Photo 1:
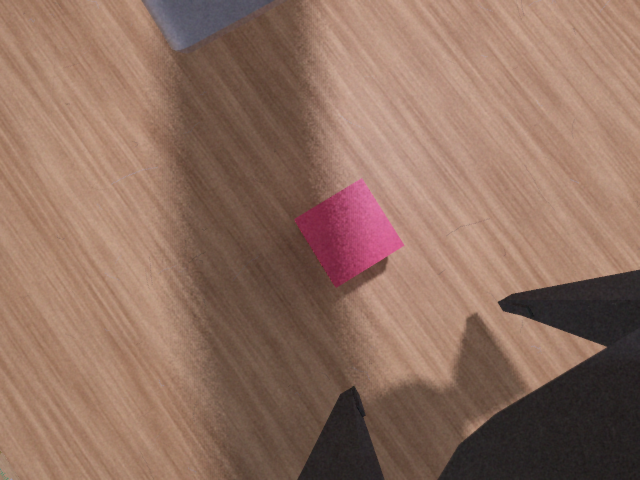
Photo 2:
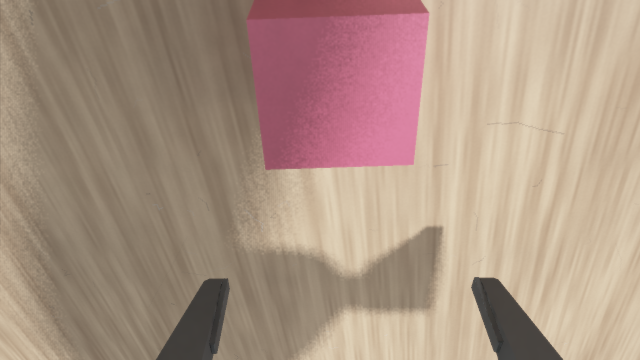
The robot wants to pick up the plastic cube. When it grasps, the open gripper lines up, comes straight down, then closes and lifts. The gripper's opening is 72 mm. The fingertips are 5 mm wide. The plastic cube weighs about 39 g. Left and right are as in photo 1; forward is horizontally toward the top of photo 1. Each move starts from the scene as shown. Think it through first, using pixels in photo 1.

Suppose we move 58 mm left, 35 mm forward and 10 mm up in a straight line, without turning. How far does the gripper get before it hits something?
Path of the gripper's tip: (428, 348) to (292, 266)
Height above the table: 32 mm to 43 mm
Nothing is in the way.
Answer: All the way

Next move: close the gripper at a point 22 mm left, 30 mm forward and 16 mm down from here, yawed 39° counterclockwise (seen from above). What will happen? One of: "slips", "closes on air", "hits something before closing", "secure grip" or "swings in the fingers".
Open fingertips: (344, 348) and (398, 209)
Their height above the table: 17 mm
Way in: clear.
The fingers overlap it by 18 mm from their tips.
They meet a corner or a slope.
That's too steep for friction to hold.
Answer: slips
